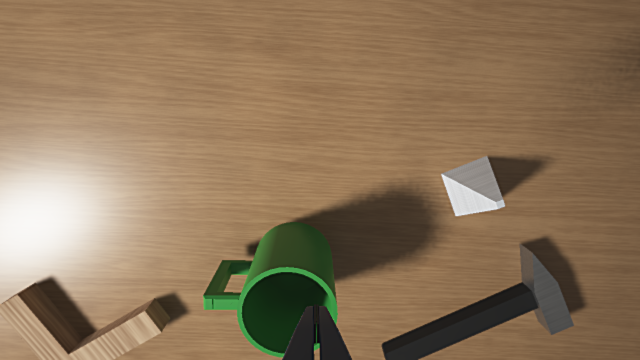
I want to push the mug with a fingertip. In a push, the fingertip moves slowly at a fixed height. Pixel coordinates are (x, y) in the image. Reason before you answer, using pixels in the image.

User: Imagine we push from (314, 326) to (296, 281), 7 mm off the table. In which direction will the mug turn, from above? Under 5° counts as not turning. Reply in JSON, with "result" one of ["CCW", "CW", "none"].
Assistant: Center of mass: (284, 278)
Looking along the push, its line passes 1 mm right of the center of mass.
That leaves almost no lever to turn it.
Answer: {"result": "none"}
